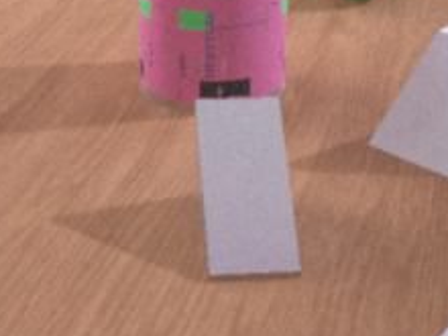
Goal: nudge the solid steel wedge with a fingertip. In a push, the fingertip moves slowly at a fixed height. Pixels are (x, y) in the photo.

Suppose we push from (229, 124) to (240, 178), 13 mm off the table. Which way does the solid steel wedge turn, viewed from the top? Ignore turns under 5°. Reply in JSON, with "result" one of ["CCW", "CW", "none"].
{"result": "none"}
